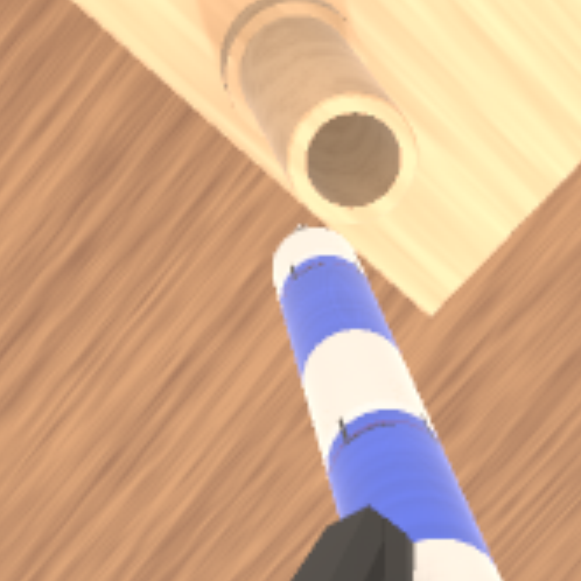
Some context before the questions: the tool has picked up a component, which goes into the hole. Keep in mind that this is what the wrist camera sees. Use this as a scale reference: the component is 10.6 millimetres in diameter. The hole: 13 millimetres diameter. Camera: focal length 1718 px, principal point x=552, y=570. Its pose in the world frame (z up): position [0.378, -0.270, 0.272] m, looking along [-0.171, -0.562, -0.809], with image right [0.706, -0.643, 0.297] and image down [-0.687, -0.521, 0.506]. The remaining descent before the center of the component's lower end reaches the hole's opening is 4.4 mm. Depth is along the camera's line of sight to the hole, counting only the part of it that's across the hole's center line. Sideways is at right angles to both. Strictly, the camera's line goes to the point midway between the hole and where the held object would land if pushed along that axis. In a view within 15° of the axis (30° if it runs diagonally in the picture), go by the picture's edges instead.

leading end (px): x=300, y=228
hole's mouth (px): x=353, y=160
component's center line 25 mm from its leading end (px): x=319, y=281
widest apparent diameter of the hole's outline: 97 px
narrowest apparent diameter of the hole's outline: 93 px
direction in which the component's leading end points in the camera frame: [-0.22, -0.43, 0.88]
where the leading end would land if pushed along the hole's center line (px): x=295, y=217
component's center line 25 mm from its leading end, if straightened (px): x=337, y=300
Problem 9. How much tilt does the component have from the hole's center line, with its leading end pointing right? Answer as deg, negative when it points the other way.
+2
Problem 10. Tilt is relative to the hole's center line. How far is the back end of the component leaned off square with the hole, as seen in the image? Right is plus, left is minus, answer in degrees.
-2°
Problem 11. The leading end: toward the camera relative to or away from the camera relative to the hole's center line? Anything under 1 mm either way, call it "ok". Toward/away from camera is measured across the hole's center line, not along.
away
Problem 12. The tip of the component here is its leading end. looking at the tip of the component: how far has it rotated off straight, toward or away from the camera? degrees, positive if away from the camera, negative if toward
+7°
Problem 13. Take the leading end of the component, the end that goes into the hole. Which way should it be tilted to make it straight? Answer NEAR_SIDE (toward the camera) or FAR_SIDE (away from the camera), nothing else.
NEAR_SIDE
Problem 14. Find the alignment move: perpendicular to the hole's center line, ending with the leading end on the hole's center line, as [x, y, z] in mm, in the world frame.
[11.0, -0.5, 0.0]
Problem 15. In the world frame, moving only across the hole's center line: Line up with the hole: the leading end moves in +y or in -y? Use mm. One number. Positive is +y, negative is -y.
-0.5
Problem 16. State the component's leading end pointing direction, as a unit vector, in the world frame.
[-0.01, -0.13, -0.99]
